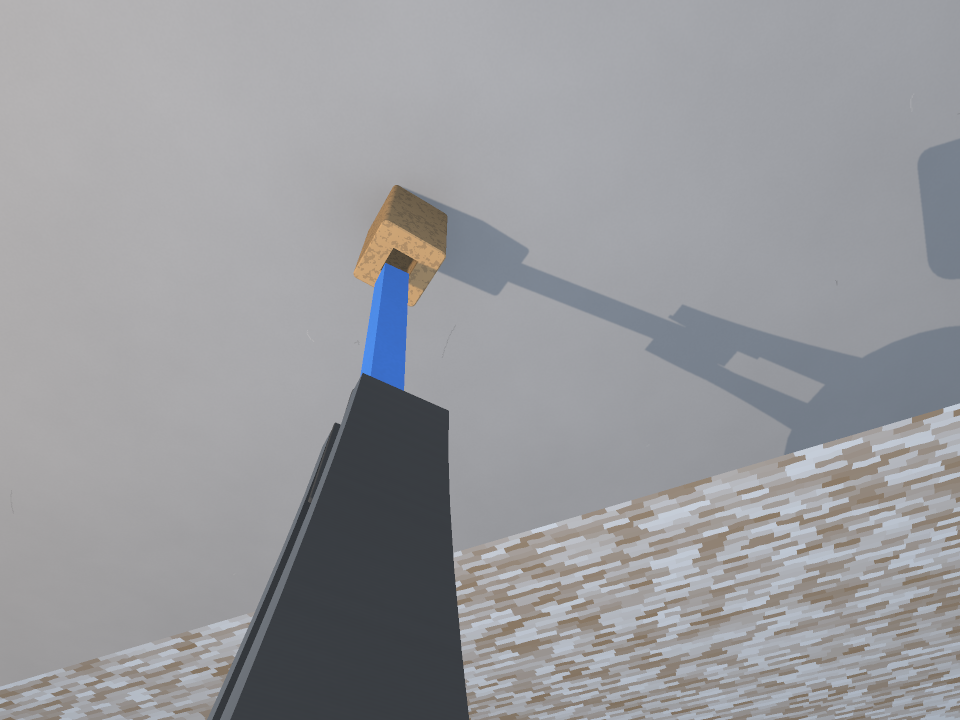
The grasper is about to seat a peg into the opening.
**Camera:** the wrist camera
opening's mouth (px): (399, 265)
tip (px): (391, 278)
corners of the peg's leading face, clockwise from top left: (385, 262), (408, 273), (398, 294), (374, 283)
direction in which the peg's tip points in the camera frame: [-0.09, -0.54, 0.84]
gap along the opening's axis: 8.3 mm

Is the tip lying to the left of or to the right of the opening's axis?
left

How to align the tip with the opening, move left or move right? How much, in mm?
right, 1.3 mm

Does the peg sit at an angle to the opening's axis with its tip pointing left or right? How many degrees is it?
left, 3 deg

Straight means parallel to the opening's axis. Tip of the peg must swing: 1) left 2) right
2
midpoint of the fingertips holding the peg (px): (385, 424)
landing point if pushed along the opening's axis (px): (394, 266)
